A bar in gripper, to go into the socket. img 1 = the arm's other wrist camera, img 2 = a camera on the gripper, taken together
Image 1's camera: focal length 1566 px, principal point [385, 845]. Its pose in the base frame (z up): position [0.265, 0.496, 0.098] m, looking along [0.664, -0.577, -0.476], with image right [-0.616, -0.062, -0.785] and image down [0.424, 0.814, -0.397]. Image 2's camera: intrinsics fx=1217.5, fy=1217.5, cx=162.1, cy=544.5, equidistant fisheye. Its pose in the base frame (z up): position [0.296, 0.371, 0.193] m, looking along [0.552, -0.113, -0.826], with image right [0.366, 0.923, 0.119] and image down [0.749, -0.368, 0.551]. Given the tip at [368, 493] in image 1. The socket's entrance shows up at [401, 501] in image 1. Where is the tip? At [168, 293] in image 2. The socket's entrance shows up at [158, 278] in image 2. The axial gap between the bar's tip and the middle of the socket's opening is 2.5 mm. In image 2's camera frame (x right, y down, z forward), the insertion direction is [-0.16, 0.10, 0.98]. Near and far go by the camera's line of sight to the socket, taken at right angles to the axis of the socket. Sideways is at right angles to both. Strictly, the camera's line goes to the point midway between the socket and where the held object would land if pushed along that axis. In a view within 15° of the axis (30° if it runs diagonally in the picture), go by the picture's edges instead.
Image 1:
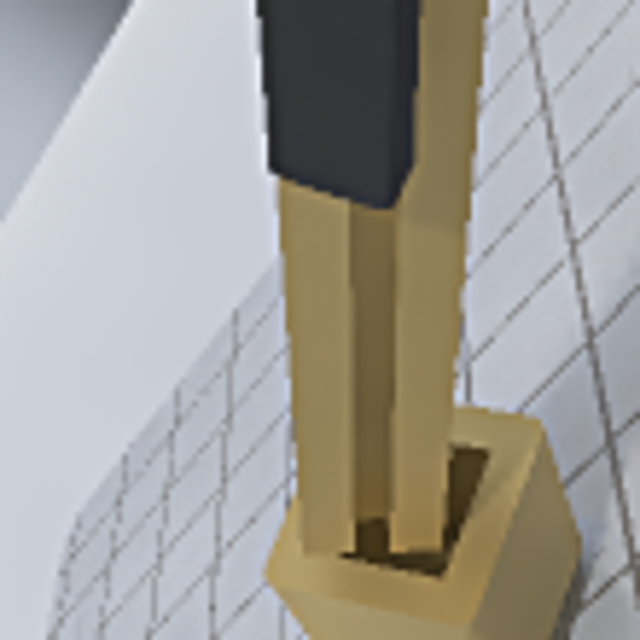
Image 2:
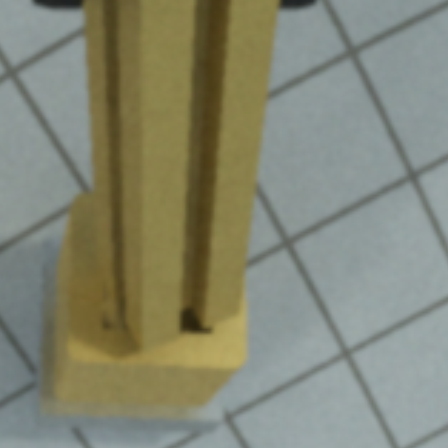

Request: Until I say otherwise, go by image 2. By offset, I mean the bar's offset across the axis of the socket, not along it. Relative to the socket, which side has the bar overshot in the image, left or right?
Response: Right
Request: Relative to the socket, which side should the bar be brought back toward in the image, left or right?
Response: Left
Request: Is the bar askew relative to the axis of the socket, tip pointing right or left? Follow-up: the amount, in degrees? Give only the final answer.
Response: right, 13.9°
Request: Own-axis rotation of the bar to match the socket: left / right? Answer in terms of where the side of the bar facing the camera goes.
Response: left
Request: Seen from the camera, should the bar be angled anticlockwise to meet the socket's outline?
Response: No
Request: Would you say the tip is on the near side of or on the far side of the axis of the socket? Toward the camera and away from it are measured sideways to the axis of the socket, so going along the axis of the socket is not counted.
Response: near side
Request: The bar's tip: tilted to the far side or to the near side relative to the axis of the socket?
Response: near side
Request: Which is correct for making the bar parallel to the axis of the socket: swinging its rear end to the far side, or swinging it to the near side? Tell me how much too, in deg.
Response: near side, 10.1°
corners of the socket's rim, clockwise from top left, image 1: [362, 427], [492, 450], [443, 579], [312, 551]
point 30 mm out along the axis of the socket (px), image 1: [314, 337]
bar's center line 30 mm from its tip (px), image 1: [368, 306]
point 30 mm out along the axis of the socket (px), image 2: [197, 201]
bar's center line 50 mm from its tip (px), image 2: [175, 45]
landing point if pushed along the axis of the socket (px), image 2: [165, 298]
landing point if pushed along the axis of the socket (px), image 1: [374, 504]
